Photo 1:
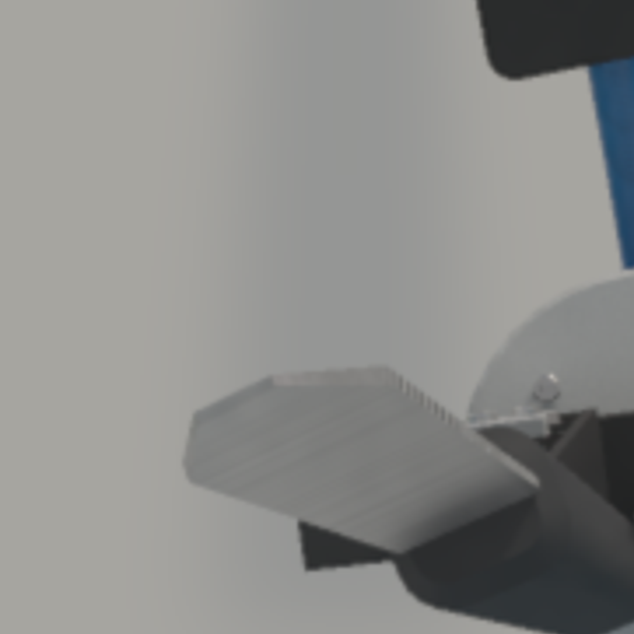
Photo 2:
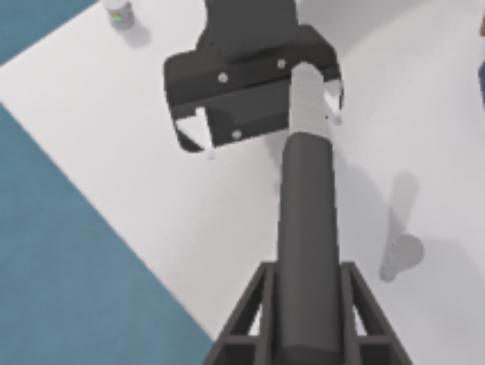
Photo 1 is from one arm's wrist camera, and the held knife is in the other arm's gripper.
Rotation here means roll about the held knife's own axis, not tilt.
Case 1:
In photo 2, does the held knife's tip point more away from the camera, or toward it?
Away

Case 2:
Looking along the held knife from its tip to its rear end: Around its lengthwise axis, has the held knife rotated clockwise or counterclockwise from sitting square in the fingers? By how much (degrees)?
Counterclockwise, 17 degrees

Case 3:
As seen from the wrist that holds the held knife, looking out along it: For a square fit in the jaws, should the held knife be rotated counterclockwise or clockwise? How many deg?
Counterclockwise, 17 degrees

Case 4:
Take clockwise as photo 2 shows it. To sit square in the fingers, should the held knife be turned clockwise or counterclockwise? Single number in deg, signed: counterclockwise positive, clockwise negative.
17

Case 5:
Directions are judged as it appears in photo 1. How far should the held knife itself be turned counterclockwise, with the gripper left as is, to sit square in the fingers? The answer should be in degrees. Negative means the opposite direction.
-17
